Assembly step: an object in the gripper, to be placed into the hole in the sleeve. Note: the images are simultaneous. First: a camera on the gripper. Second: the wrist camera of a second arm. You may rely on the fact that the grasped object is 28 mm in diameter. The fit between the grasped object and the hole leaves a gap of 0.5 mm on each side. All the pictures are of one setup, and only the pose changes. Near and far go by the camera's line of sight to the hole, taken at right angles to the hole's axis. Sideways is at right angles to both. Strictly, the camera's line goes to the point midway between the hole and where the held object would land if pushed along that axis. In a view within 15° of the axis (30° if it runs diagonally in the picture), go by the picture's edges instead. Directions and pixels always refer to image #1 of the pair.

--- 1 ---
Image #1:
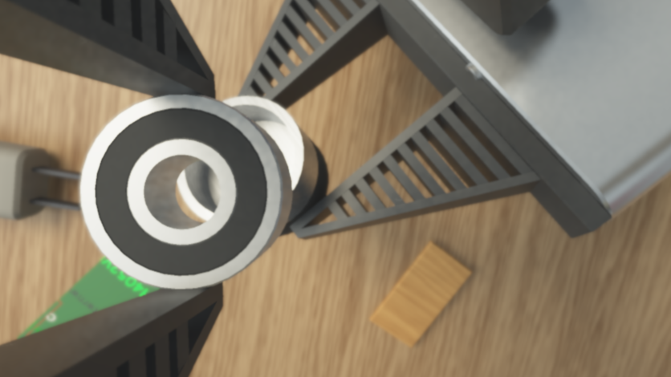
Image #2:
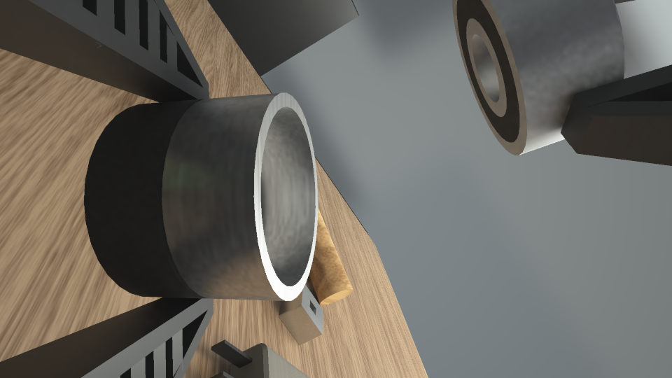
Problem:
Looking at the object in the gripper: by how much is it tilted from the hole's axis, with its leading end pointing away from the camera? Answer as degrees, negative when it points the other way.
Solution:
17.4
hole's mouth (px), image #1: (238, 159)
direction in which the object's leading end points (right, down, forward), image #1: [-0.06, -0.01, 1.00]

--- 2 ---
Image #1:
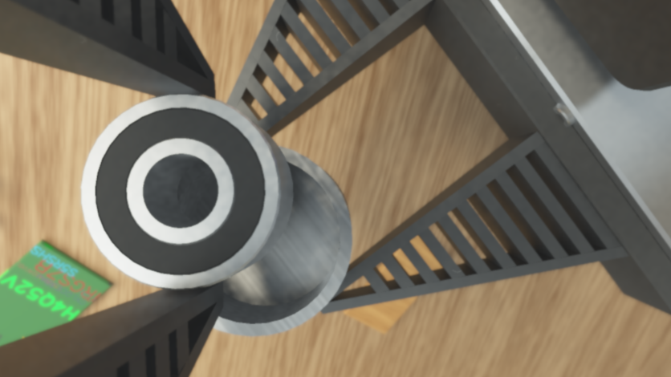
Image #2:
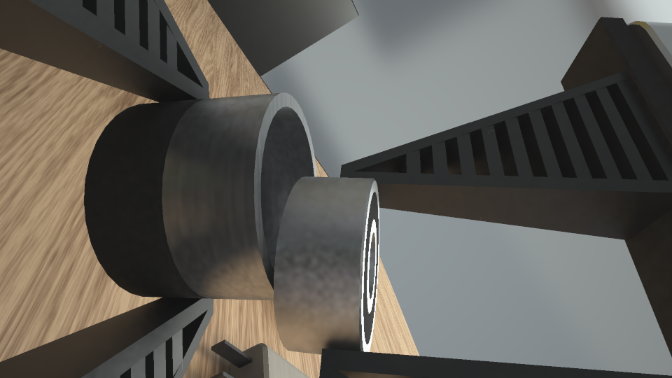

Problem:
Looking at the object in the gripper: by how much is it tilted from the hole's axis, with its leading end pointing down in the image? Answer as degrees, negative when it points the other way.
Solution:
2.7
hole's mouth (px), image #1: (255, 239)
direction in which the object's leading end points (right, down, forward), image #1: [-0.03, 0.03, 1.00]

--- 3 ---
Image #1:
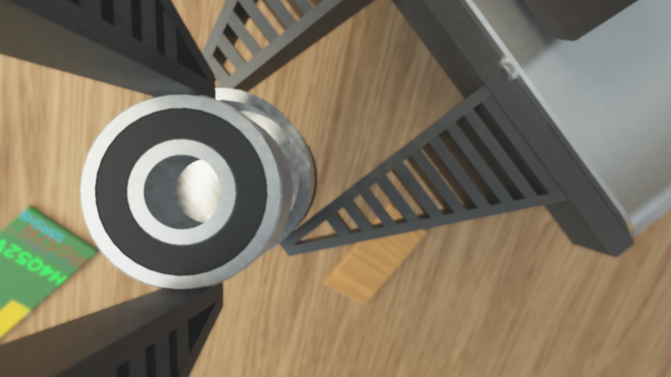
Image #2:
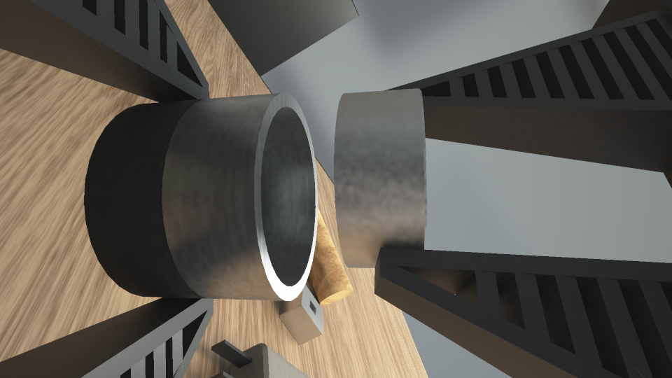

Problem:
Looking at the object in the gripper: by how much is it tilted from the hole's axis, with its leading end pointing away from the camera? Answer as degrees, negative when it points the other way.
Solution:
-0.7
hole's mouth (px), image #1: (221, 176)
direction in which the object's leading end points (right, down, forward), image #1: [-0.06, -0.01, 1.00]

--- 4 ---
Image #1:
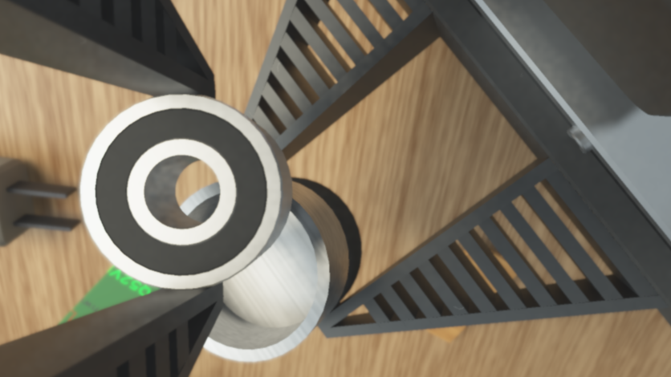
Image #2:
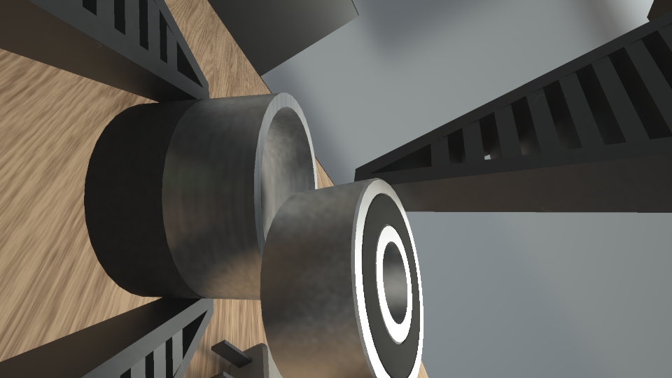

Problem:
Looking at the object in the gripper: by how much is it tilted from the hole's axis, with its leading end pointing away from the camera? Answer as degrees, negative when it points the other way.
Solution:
15.5
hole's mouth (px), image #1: (241, 270)
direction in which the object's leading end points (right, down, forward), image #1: [-0.06, -0.01, 1.00]

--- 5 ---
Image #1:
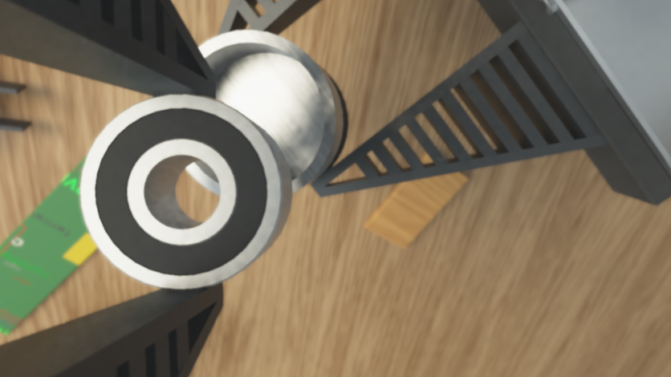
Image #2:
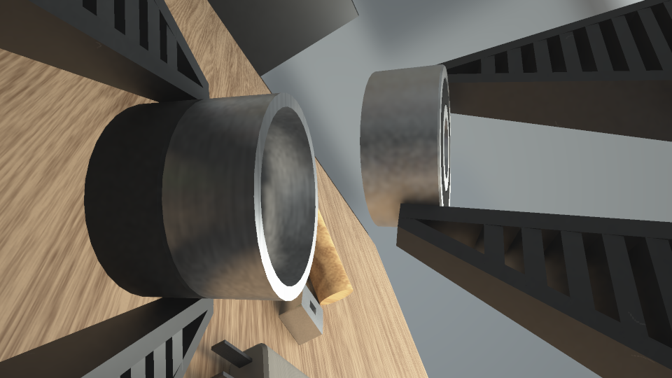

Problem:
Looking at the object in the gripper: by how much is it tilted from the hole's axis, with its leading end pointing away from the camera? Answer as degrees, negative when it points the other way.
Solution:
7.1
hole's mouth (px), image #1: (250, 119)
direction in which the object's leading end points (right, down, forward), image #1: [-0.06, -0.01, 1.00]
